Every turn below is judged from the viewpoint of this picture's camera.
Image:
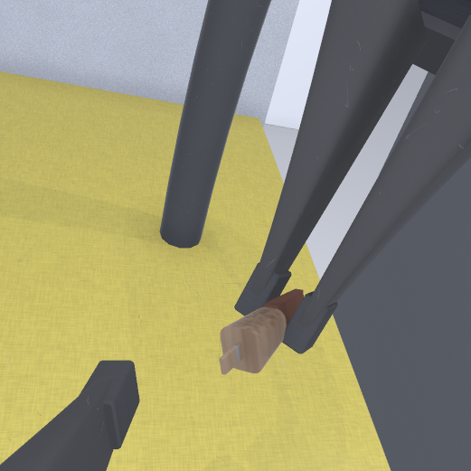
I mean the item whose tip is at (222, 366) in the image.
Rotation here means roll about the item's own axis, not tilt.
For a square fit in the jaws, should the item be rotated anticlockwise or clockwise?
Clockwise
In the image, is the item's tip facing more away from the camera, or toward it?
Toward
